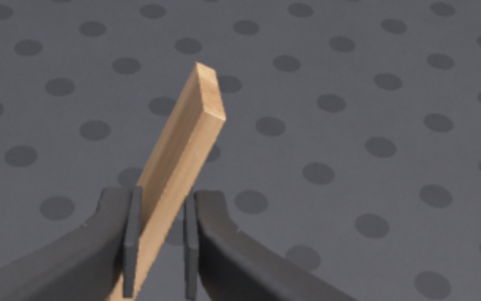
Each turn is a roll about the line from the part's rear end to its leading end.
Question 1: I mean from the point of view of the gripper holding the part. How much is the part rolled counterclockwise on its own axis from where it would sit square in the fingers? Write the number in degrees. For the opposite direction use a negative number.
-23

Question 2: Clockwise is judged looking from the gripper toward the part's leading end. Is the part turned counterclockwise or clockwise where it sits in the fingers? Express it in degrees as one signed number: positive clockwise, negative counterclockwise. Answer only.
23

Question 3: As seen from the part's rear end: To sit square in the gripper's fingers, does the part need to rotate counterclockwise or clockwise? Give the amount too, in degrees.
23° counterclockwise

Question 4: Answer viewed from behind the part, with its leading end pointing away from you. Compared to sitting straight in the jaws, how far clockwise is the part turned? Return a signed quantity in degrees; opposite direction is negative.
23
